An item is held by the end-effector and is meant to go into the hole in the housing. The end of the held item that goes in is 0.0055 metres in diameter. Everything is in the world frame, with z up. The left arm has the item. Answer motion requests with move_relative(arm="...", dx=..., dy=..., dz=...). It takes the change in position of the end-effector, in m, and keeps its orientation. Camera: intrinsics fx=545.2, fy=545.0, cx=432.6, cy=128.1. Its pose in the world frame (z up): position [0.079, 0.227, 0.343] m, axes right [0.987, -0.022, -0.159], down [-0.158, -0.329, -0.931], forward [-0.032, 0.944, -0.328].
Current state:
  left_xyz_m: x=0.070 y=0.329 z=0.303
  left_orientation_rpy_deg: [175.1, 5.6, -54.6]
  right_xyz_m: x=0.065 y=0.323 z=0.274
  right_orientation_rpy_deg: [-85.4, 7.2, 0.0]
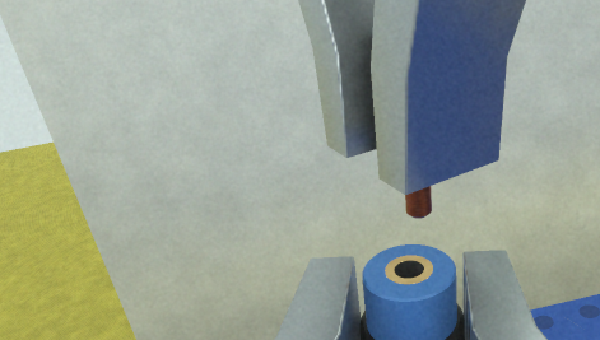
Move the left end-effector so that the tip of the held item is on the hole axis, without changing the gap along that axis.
move_relative(arm="left", dx=-0.002, dy=-0.009, dz=0.000)

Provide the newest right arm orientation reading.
[-85.4, 7.2, 0.0]

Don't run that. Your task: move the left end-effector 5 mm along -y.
move_relative(arm="left", dx=0.000, dy=-0.005, dz=0.000)
